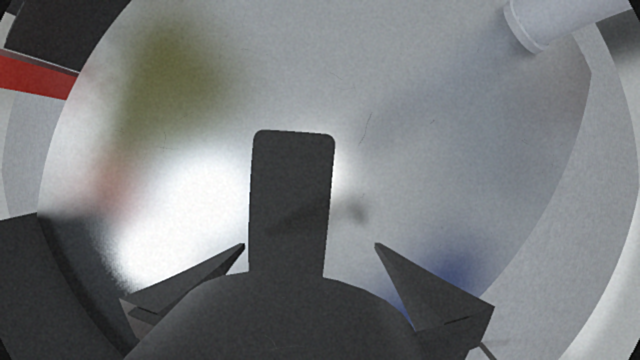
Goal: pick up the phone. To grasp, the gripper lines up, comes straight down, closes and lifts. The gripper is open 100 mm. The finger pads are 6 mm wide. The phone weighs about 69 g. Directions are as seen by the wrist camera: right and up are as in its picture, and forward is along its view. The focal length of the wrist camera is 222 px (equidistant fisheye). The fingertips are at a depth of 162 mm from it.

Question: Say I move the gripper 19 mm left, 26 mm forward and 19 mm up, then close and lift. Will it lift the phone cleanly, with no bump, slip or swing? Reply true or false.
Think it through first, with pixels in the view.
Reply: Open fingertips: [233, 215] and [346, 215]
Their height above the table: 5 mm
Way in: clear.
The fingers overlap it by 4 mm from their tips.
Width at the pads: 69 mm
Once gripped, the pads press on it about 5° from head-on.
Weight: about 69 g
Center of mass: [288, 216], 1 mm horizontally from the middle of where it's gripped
The pads can hold that.
Answer: true
